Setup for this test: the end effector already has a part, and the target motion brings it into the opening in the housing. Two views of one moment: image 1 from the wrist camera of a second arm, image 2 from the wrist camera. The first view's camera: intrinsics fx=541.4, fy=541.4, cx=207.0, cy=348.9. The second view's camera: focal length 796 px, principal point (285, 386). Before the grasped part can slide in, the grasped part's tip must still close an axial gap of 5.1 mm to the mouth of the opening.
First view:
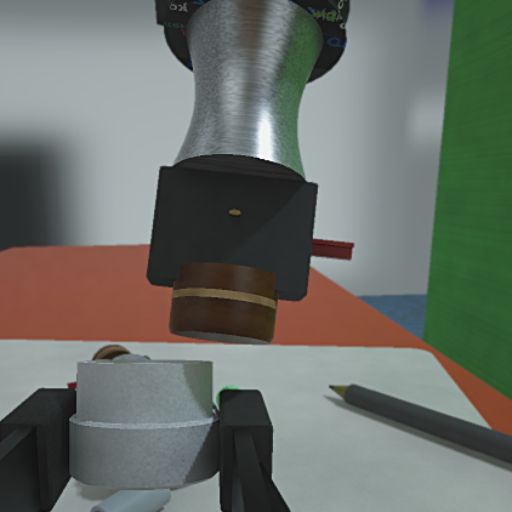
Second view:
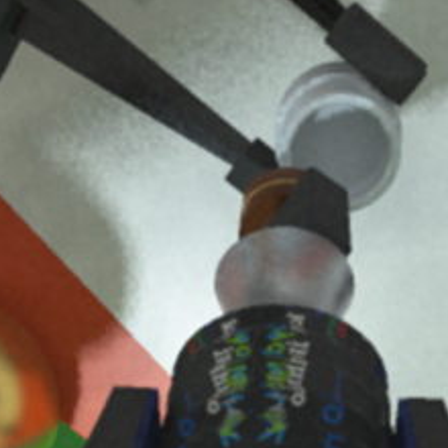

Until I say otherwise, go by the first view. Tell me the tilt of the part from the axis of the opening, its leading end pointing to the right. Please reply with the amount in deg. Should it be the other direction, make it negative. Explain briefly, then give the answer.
Leading end at (220, 338)
50 mm back along its center line: (246, 109)
If it were straight, that would be at (221, 100)
The difference has a component of 25.8 px to the right
At about 4.67 px/mm, that's 25.8 / 4.67 = 5.5 mm
Its rear end leans asin(5.5 / 50) = 6° that way, so its leading end points to the left
=> -6
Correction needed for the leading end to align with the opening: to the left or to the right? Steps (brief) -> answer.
Leading end at (220, 338), opening at (145, 361)
Gap along the axis ≈ 5.1 mm
Pushed straight in, it lands at (220, 362)
Its miss has a component of 74.2 px to the right
Scale that way ≈ 4.66 px/mm
Offset = 74.2 / 4.66 = 15.9 mm
=> Left
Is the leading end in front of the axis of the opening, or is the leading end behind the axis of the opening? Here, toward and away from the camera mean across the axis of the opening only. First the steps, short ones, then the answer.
The first view: leading end at (220, 338), opening at (145, 361)
The second view: leading end at (287, 207), opening at (339, 156)
Let g be the gap along the axis, d the offset away from the first view's camera, and s the offset to the right in the first view
s ≈ 15.9 mm
In the first view it looks 4.9 mm out along the axis: 1.0 g + 0.03 d = 4.9
In the second view it looks -13.9 mm across the axis (right is positive): 0.74 d - 0.67 s = -13.9
Solving: g = 5.0 mm, d = -4.4 mm
=> In front
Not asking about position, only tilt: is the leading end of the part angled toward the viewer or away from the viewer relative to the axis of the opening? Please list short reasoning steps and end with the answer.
If it were straight, the part would be seen about 91° from end-on
It's seen about 95° from end-on
Its rear end leans 95 - 91 = 4° away from the viewer, so its leading end points toward the viewer
=> Toward
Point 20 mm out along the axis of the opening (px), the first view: (146, 269)
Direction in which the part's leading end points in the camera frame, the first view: [-0.11, 0.99, -0.06]
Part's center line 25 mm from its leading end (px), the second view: (285, 265)
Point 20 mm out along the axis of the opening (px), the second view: (343, 187)
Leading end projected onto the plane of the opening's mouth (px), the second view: (288, 199)
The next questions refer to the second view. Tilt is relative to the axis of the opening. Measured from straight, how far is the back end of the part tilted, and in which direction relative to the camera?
7°, away from the camera
